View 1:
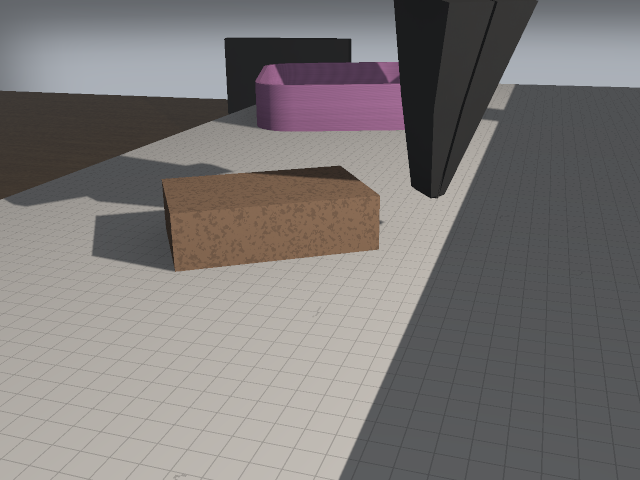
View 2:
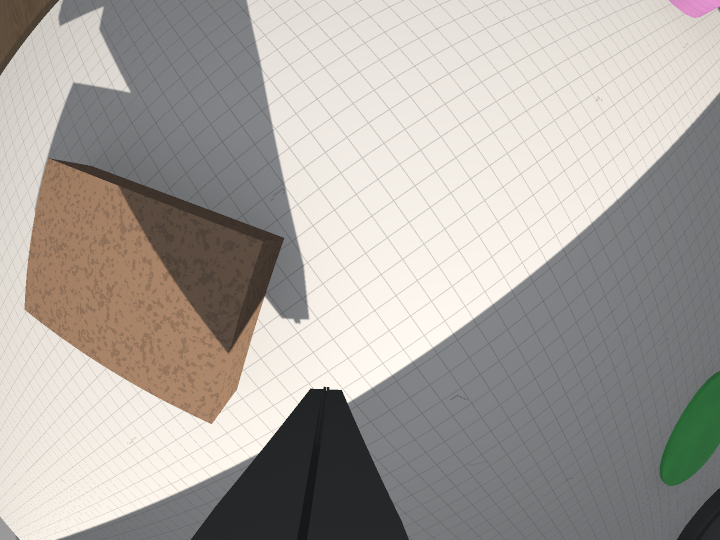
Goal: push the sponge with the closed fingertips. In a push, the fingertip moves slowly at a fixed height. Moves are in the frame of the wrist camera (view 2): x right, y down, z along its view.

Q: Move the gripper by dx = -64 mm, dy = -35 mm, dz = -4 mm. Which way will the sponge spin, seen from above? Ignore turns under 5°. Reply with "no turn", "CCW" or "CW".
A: no turn

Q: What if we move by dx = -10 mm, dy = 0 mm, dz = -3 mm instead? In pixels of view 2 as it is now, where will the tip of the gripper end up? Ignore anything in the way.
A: (298, 406)
